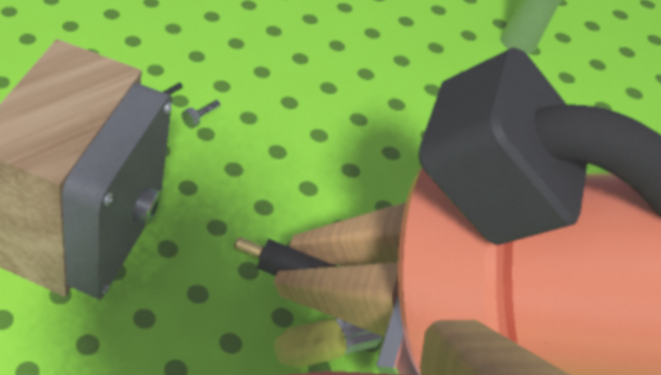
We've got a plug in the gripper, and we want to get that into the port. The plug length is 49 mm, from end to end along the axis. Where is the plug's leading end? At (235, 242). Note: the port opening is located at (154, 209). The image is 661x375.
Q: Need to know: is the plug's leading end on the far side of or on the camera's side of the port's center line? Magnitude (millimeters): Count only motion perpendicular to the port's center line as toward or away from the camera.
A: Unclear from this view: somewhere between 6 mm to the camera's side and 7 mm to the far side. A closer look or another angle would help.
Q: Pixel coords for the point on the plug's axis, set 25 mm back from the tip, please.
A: (297, 267)
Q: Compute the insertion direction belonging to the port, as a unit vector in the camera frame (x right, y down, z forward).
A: [-0.91, -0.37, 0.21]
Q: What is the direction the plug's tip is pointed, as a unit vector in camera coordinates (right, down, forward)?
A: [-0.90, -0.37, 0.21]
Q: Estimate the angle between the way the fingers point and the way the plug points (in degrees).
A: 32°
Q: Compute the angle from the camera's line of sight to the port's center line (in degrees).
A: 78°
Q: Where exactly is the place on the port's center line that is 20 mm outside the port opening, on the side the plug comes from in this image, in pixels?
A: (201, 228)
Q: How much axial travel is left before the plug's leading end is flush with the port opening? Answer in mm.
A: 34 mm
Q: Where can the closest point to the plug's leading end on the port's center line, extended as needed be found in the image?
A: (235, 242)
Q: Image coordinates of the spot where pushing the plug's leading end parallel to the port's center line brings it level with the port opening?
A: (154, 209)
